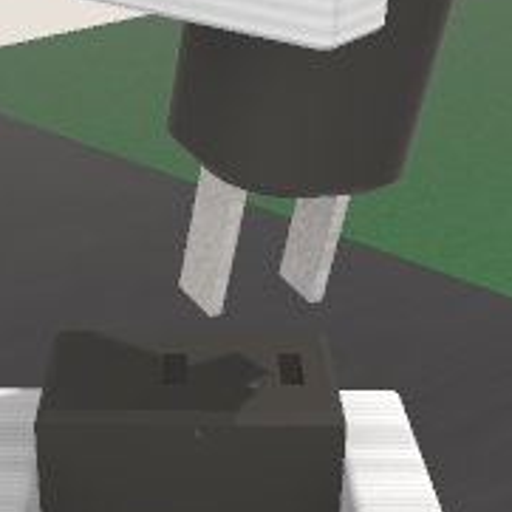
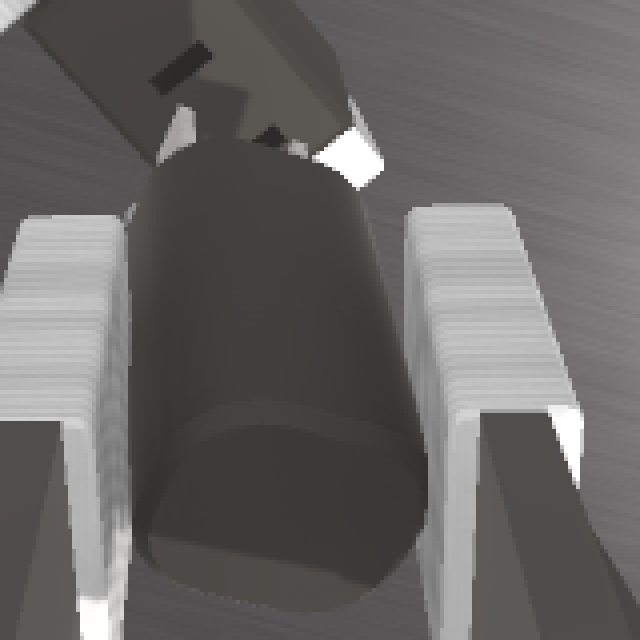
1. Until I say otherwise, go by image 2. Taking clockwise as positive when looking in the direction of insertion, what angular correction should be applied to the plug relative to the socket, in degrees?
29°
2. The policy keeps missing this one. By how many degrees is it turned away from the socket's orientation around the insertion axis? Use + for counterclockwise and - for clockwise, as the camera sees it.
29°
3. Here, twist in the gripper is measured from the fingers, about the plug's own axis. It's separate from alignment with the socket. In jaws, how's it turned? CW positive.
+24°
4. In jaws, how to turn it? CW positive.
-24°
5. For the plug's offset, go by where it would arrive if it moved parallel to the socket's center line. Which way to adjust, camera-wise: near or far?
Near.
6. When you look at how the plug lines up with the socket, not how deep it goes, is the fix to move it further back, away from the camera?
No
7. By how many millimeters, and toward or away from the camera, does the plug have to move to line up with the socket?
1 mm toward the camera.
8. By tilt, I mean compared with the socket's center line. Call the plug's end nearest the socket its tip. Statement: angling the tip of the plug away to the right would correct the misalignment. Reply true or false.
true
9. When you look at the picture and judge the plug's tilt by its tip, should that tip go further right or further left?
The tip should go further right.
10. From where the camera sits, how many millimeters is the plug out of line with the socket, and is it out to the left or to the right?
1 mm, to the right
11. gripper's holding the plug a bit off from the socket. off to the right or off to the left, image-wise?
to the right
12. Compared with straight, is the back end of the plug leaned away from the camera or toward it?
Away from the camera
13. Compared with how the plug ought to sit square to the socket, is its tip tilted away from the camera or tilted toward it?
Toward it
